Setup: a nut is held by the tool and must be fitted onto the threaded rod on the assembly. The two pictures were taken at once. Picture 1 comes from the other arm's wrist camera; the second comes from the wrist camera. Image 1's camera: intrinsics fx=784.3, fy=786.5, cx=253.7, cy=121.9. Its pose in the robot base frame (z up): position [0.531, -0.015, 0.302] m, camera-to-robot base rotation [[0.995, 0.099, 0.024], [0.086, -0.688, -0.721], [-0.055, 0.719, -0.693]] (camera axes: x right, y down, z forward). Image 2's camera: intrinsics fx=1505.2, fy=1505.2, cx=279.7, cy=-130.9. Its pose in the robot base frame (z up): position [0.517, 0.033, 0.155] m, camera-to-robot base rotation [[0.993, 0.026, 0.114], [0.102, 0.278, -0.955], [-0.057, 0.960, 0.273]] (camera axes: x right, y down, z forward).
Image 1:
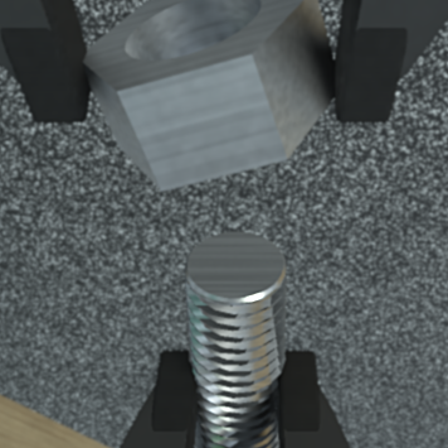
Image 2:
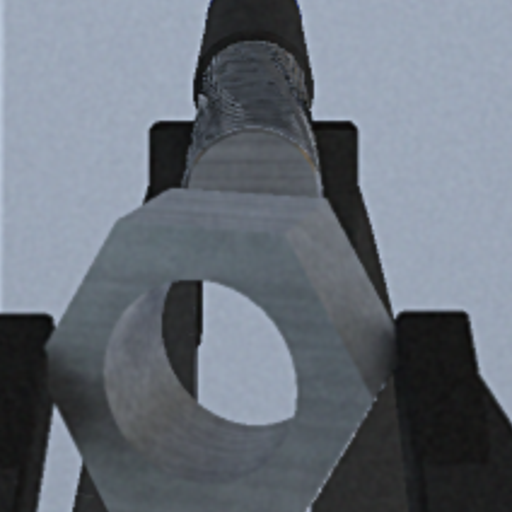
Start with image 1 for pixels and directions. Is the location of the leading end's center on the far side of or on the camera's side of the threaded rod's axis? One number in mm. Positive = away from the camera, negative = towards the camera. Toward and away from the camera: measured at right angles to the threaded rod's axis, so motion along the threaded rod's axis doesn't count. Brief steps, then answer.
Image 1: leading end at (228, 119), threaded rod at (235, 263)
Image 2: leading end at (247, 332), threaded rod at (252, 197)
Let g be the gap along the axis, d the offset away from image 1's camera, and s the offset to the right in image 1
s ≈ -0.6 mm
In image 1 it looks 17.7 mm out along the axis: 0.73 g + 0.68 d = 17.7
In image 2 it looks 12.1 mm out along the axis: 0.26 g - 0.96 d - 0.04 s = 12.1
Solving: g = 28.7 mm, d = -4.8 mm
Final answer: -4.8

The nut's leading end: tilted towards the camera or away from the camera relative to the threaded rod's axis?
towards
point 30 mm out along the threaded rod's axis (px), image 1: (232, 91)
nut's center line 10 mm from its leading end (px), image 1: (202, 50)
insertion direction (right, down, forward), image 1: [0.00, 0.84, 0.55]
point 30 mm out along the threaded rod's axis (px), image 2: (252, 286)
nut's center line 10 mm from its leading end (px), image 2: (212, 367)
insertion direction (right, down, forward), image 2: [-0.02, -0.05, 1.00]
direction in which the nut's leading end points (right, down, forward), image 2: [0.28, 0.00, 0.96]
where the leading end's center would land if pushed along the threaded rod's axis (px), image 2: (249, 239)
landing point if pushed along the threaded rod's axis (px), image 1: (232, 285)
